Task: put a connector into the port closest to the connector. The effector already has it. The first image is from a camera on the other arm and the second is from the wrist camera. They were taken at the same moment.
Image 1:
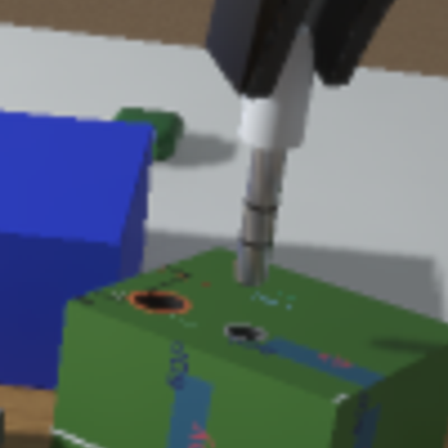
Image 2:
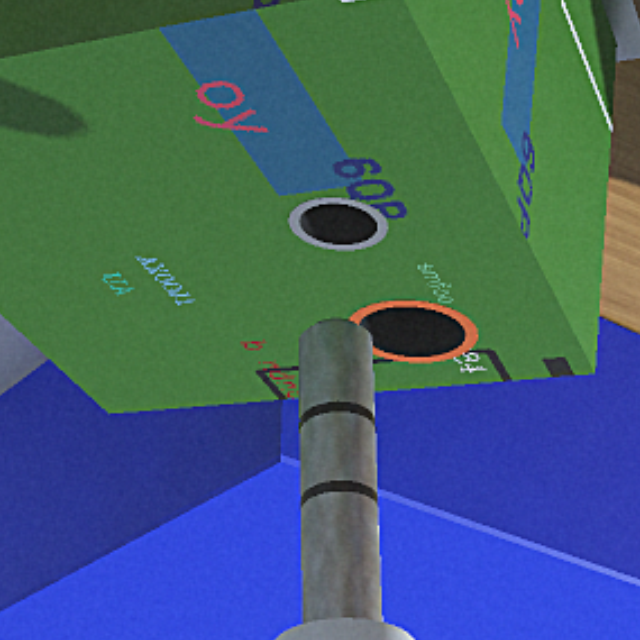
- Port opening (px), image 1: [245, 332]
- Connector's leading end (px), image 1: [249, 282]
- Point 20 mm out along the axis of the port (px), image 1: [261, 234]
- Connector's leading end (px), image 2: [334, 332]
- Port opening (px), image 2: [338, 224]
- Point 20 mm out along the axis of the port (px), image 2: [313, 431]
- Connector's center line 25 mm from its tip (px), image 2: [341, 592]
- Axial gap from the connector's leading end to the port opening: 10.6 mm
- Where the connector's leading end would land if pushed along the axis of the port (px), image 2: [347, 225]
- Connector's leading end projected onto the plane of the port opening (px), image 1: [241, 333]

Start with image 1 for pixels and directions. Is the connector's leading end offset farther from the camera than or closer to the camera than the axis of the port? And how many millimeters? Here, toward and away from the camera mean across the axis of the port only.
Closer, 0.4 mm

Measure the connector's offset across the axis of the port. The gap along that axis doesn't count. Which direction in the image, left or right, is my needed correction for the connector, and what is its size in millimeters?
Right, 0.7 mm

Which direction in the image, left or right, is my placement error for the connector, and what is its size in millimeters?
Left, 0.7 mm

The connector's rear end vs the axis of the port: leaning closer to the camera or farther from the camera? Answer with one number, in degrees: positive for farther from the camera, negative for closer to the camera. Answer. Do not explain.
-10

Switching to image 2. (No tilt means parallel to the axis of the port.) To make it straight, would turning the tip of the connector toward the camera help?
Yes

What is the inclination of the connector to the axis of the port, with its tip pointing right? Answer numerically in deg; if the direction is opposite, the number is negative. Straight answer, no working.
-7

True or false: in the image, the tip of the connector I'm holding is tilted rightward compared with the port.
False
